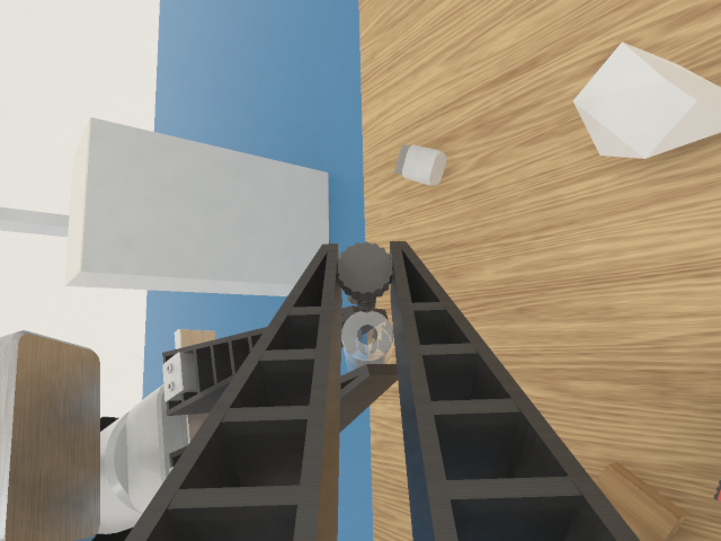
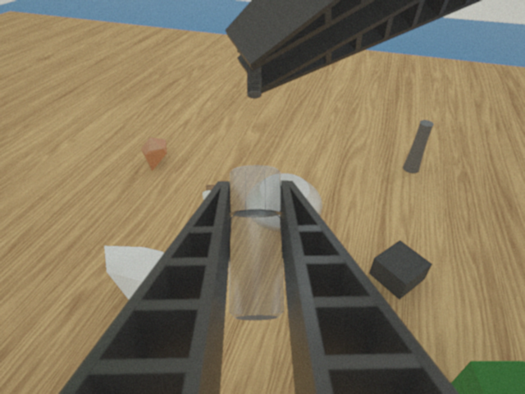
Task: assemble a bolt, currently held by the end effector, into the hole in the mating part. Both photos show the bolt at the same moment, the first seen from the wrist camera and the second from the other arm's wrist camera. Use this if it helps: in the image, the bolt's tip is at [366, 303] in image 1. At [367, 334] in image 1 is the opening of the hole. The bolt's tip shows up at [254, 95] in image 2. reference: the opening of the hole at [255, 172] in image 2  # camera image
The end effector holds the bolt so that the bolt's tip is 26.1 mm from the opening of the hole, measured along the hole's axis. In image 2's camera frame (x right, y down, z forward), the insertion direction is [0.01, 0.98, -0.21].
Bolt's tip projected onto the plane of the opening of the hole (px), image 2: [255, 172]
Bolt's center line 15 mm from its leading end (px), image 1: [365, 279]
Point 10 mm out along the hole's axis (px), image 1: [367, 324]
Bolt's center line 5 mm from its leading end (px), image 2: [254, 81]
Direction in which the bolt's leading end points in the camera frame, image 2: [0.01, 0.98, -0.21]
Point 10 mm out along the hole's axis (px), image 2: [254, 141]
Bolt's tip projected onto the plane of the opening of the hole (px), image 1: [367, 334]
